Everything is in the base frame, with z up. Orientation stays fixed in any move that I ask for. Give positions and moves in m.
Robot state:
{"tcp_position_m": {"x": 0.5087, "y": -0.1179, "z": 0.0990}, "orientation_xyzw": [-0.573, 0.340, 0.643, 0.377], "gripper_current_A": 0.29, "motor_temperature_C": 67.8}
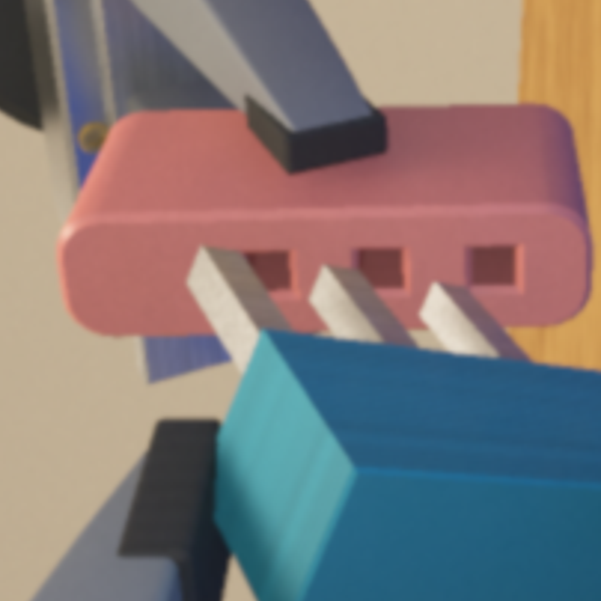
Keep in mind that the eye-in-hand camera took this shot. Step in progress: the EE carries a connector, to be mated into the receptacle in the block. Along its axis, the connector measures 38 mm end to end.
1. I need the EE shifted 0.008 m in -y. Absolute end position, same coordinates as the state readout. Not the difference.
{"x": 0.5087, "y": -0.1259, "z": 0.0990}

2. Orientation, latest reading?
[-0.573, 0.340, 0.643, 0.377]
